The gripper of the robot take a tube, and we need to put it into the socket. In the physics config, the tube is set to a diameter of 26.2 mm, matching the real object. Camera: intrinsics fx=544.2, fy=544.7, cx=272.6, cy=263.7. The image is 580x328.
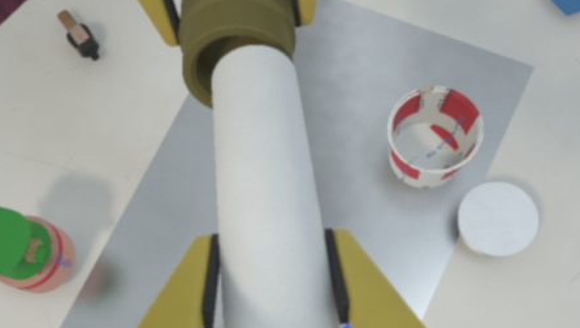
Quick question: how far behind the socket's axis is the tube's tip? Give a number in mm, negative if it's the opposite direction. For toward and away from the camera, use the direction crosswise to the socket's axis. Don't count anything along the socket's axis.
-2.2
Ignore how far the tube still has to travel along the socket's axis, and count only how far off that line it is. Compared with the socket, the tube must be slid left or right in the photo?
Left
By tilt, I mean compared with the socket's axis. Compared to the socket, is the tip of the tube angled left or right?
Left.
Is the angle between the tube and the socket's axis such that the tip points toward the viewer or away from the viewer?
Away
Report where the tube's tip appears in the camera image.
(254, 82)
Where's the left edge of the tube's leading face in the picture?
(212, 83)
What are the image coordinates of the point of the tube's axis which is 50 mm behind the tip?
(268, 210)
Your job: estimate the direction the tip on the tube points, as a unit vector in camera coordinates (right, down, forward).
[-0.09, -0.84, 0.53]
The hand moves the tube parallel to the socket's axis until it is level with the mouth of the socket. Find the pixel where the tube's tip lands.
(254, 69)
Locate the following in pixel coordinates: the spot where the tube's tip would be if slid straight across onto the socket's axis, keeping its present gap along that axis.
(238, 87)
